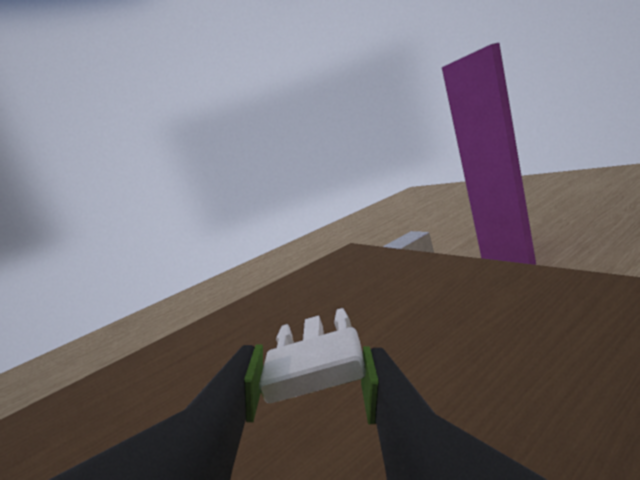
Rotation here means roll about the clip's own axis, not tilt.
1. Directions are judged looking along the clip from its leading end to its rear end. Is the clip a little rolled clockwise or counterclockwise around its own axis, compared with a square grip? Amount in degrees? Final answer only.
19 deg clockwise
